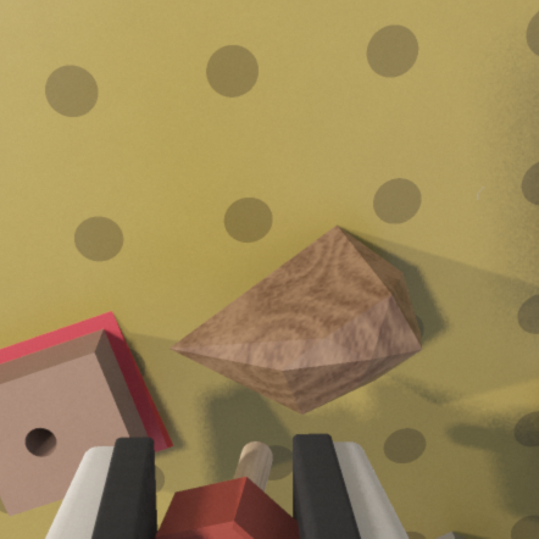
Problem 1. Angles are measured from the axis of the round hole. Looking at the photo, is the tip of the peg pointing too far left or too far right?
It's pointing too far right.
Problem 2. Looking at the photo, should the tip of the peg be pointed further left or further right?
It should be pointed further left.
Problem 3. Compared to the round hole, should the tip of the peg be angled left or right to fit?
Left.
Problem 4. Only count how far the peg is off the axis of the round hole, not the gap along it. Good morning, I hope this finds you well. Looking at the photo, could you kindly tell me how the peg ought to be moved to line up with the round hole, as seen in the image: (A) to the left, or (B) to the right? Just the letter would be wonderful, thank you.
A
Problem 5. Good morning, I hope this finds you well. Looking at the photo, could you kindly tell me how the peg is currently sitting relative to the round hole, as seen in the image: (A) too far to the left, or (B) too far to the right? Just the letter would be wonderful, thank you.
B
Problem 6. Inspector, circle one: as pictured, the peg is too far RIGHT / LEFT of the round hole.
Right
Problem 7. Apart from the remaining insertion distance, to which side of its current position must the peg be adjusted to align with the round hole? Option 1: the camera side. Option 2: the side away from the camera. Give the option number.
2
